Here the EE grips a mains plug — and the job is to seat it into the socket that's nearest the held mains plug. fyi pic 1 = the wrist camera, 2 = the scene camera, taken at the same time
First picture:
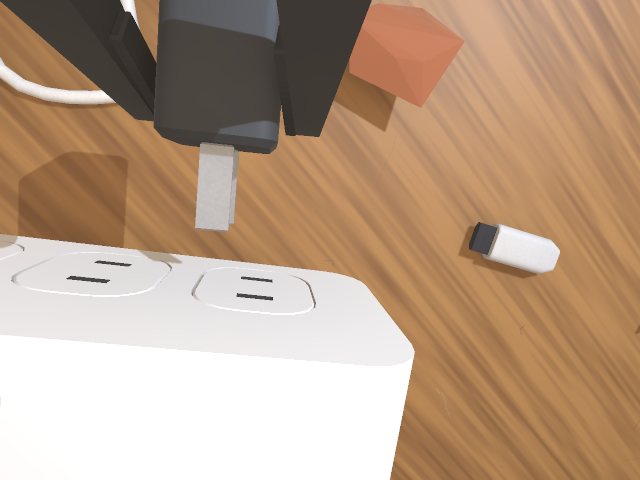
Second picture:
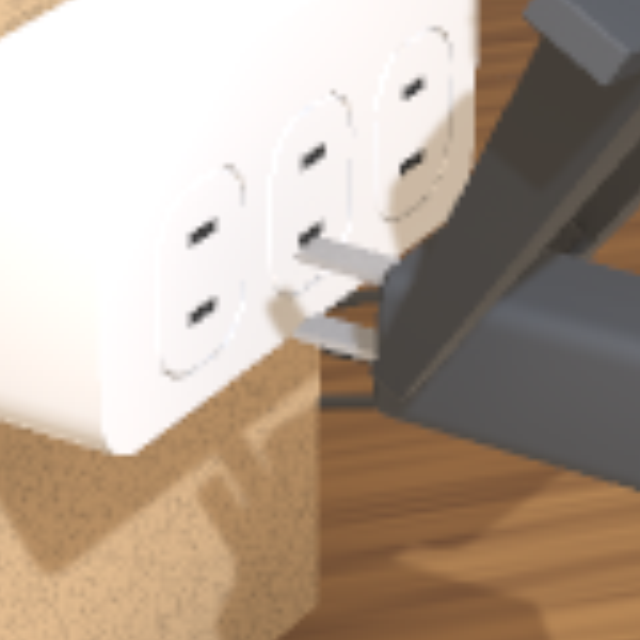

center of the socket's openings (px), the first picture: [256, 287]
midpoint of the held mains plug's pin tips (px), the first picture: [215, 226]
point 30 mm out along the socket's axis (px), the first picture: [274, 143]
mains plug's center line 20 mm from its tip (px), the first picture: [222, 130]
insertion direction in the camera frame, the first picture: [-0.15, 0.98, 0.16]
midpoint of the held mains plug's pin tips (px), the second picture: [304, 286]
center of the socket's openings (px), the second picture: [202, 272]
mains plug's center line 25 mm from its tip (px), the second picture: [458, 330]
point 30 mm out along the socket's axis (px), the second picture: [383, 322]
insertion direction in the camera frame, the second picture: [-0.88, -0.24, 0.42]
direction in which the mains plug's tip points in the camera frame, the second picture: [-0.89, -0.26, 0.37]
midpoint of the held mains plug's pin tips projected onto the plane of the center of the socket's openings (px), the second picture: [238, 269]
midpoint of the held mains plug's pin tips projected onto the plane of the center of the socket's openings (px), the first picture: [210, 277]
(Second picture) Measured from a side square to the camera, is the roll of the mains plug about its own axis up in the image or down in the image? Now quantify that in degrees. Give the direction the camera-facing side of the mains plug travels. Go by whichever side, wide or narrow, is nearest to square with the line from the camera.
30° down
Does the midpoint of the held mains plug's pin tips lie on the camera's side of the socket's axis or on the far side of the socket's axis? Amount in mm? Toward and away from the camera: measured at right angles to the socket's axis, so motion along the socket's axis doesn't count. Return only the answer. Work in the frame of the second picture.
10.4 mm to the far side
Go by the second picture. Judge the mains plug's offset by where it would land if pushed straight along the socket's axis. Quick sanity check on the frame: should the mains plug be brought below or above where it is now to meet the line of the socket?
Below
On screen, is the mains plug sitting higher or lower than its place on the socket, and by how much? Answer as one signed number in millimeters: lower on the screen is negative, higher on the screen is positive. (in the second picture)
+1.9 mm
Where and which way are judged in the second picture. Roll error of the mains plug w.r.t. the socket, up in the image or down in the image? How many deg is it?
0°
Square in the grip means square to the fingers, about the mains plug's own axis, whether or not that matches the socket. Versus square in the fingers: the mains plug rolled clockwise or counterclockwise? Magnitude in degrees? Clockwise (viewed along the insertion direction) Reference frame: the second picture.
10° counterclockwise
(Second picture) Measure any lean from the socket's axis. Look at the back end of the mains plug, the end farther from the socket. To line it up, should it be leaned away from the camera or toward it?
Toward it
